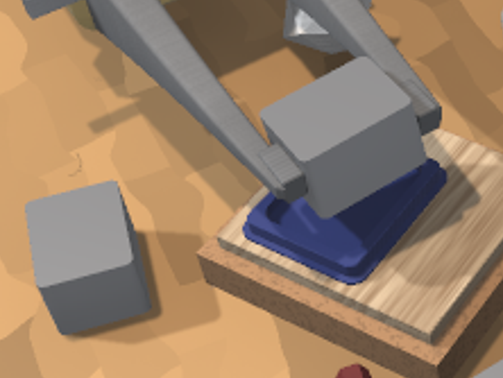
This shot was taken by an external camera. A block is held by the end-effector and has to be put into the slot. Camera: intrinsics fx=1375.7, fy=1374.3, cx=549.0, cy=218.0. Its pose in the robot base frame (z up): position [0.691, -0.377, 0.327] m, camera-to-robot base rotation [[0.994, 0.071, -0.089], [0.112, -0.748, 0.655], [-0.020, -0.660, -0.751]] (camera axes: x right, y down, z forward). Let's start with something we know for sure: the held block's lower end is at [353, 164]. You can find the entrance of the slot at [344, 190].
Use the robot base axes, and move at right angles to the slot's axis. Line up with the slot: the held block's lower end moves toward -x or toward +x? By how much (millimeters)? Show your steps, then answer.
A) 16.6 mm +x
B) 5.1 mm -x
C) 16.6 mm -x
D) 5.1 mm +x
Move to the right ≈ -4.1 mm, along [0.94, 0.34, 0.00]
Move away from the viewer ≈ 3.8 mm, along [-0.34, 0.94, 0.00]
x: -4.1 × 0.94 + 3.8 × -0.34 = -5.1 mm
So: B
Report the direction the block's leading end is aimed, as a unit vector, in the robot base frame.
[0.11, -0.01, -0.99]
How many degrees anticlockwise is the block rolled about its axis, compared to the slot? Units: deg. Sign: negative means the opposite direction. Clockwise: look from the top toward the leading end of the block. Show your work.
Across its leading end, its midline runs from [300, 195] to [405, 135]
Matched to the slot, that would run from [317, 206] to [387, 125]
So it's rolled about 25° clockwise
So: -25
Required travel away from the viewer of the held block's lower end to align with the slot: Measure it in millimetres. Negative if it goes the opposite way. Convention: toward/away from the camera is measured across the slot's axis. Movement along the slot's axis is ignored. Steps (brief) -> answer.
Leading end at [353, 164], slot at [344, 190]
Gap along the axis ≈ 13.9 mm
Pushed straight in, it lands at [359, 197]
Its miss has a component of 9.2 px toward the viewer
Scale that way ≈ 2.45 px/mm
Offset = 9.2 / 2.45 = 3.8 mm
So: 3.8
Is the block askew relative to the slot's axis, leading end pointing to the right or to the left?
right
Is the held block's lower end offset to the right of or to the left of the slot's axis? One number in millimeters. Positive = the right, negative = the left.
4.1
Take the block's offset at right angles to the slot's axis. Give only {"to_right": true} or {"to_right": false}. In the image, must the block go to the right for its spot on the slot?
{"to_right": false}
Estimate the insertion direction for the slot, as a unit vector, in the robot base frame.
[0.00, 0.00, -1.00]
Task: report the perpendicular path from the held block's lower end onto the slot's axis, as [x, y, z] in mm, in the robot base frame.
[-5.1, 2.2, 0.0]
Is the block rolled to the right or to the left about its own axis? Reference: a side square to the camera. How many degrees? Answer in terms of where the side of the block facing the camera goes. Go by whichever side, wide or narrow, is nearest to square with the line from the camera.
18 deg right
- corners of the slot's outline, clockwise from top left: [339, 129], [427, 165], [350, 256], [258, 215]
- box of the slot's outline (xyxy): [258, 129, 427, 256]
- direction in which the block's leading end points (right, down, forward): [0.13, 0.67, 0.73]
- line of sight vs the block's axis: 47 deg
